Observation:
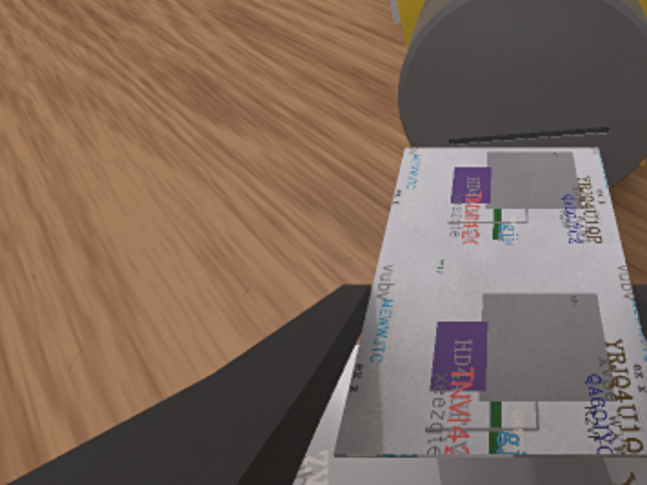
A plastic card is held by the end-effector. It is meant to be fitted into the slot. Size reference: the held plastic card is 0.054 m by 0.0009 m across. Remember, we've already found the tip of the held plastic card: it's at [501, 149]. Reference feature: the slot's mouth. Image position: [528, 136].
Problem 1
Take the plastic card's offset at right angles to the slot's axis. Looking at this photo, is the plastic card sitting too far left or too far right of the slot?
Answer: It's sitting too far left.
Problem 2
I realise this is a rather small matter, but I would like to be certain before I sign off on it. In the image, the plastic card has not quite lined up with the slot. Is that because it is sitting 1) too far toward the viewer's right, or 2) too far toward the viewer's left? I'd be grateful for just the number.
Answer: 2
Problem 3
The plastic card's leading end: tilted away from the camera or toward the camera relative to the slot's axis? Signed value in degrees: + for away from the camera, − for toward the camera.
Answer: 1
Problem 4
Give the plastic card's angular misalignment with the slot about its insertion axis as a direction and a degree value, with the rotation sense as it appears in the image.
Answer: clockwise 6 deg
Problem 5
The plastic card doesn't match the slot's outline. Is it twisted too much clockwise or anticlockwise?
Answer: clockwise
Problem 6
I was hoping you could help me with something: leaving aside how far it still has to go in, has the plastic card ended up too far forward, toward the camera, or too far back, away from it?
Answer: forward
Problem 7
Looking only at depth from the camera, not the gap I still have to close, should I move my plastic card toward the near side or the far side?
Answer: Toward the far side.
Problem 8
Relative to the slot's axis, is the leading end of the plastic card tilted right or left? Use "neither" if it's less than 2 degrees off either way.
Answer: neither
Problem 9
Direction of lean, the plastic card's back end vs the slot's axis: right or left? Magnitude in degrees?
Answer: right, 1 degree
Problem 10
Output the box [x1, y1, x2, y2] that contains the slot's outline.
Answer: [449, 127, 608, 144]
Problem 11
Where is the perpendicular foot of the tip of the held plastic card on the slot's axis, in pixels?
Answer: [531, 198]
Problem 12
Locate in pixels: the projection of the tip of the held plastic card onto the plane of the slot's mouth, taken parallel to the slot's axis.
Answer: [503, 89]
